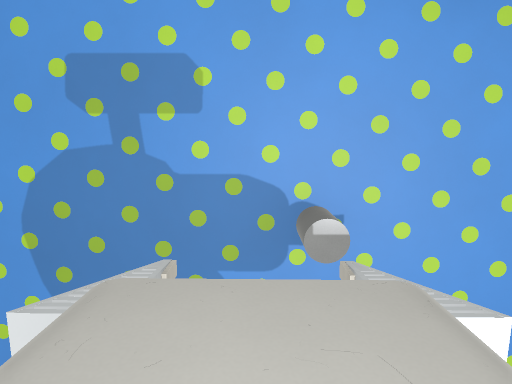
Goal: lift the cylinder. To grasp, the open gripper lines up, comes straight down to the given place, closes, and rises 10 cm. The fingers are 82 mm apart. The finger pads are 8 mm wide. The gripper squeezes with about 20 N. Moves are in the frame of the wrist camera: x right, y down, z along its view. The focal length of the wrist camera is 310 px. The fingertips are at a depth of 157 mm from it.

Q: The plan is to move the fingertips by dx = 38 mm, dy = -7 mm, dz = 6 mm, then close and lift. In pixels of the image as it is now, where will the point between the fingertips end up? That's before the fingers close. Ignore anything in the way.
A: [329, 251]

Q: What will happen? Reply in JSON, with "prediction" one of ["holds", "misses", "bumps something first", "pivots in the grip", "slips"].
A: {"prediction": "misses"}
